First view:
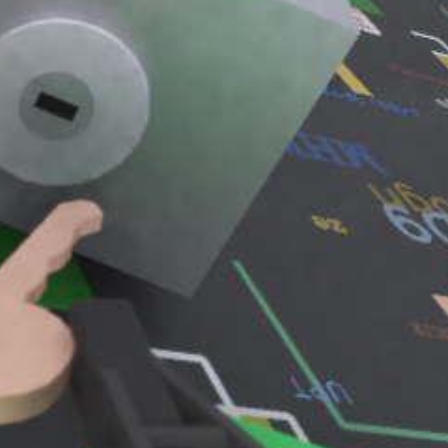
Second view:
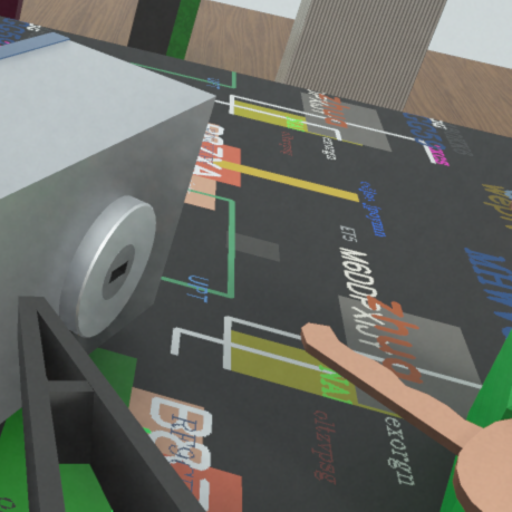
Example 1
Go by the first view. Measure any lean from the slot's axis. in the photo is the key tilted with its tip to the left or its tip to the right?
right
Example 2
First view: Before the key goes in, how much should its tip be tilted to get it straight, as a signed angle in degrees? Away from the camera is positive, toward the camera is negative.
-7°
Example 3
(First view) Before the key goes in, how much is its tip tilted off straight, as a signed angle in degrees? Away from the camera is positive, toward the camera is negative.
+7°
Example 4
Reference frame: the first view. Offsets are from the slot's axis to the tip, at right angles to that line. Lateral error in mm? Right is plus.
5.8 mm
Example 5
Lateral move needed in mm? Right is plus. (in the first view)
-5.8 mm
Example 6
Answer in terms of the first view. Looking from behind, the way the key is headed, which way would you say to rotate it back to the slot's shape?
Clockwise.
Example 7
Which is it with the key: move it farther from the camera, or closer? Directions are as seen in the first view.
Move it farther from the camera, 1.9 mm.
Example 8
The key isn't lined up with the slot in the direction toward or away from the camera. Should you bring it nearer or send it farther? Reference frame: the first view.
Farther
